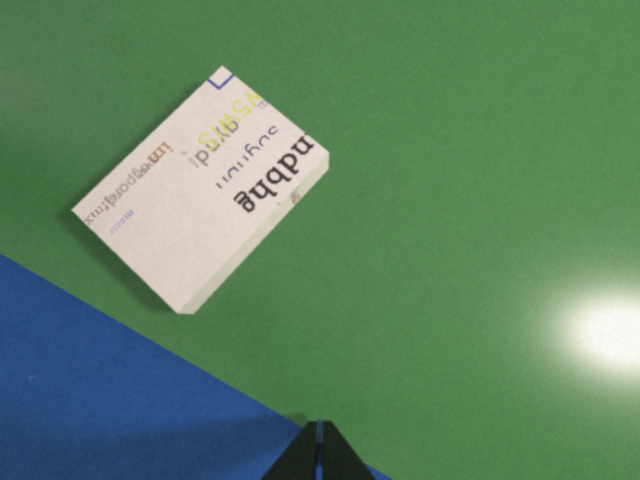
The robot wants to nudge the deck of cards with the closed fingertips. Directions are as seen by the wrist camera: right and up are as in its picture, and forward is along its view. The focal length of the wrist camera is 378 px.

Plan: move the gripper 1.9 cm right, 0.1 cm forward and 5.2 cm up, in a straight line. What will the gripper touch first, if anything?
Nothing
